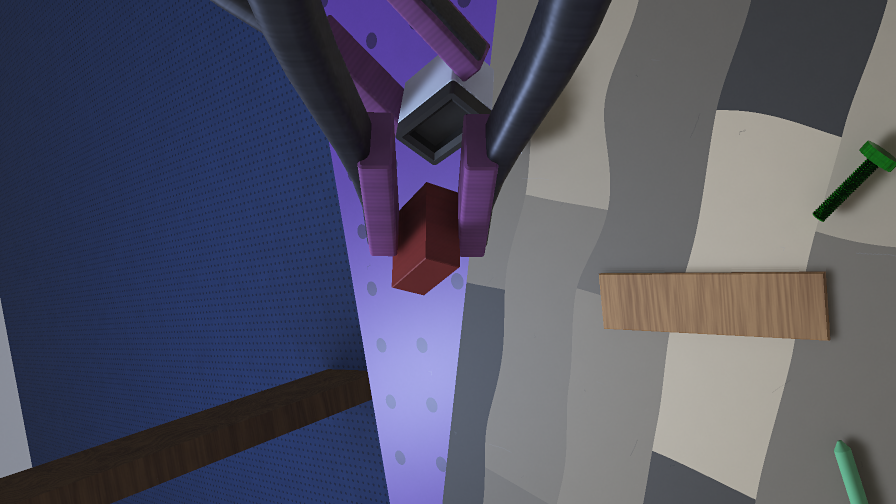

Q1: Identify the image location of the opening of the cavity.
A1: (442, 131)

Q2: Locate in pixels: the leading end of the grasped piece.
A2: (425, 203)

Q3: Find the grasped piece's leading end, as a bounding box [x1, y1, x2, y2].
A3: [394, 181, 458, 224]

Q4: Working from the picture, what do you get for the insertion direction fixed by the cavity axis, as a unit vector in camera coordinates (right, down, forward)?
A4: [0.07, -0.79, 0.61]

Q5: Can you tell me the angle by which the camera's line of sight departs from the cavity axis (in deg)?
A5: 42.9 degrees

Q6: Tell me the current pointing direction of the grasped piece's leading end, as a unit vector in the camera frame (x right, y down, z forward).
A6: [-0.01, -0.87, 0.49]

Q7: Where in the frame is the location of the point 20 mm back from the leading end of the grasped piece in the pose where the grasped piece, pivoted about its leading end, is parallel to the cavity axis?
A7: (417, 267)

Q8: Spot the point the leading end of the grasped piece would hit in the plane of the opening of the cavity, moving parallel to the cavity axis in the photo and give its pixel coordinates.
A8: (435, 125)

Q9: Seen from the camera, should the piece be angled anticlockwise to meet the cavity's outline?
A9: No

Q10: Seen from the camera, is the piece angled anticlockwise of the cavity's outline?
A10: Yes

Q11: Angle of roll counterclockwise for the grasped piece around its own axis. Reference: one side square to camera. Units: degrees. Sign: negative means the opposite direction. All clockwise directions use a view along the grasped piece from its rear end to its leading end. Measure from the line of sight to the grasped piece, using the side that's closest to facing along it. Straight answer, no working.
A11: -28.4

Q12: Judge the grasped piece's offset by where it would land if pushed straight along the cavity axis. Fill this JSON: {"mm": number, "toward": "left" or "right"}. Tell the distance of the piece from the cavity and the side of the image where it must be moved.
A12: {"mm": 2.1, "toward": "right"}

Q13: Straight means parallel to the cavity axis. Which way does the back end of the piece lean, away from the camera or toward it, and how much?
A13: Away from the camera, 7.3 degrees.

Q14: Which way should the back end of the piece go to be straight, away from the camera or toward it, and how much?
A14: Toward the camera, 7.3 degrees.

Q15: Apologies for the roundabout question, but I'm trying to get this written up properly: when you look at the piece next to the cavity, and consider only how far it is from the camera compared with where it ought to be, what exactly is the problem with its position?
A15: It's too close to the camera

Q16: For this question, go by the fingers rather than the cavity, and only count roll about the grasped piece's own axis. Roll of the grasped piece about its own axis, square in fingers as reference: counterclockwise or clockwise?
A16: Clockwise
